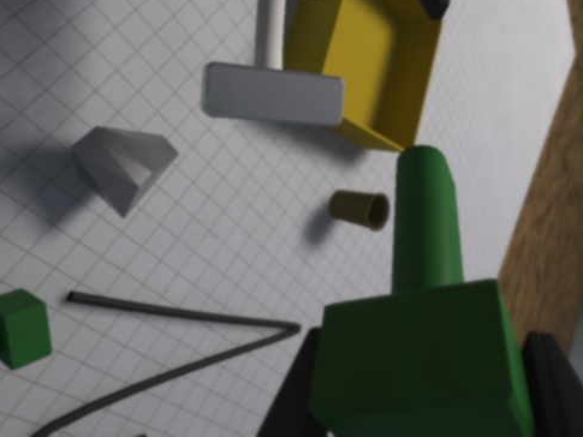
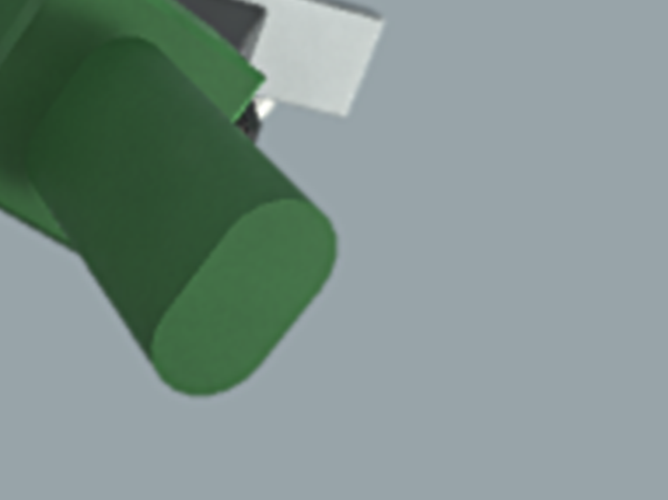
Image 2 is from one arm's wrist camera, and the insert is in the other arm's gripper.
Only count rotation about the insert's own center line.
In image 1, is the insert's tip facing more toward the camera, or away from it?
away
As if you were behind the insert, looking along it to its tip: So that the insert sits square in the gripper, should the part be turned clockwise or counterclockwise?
clockwise
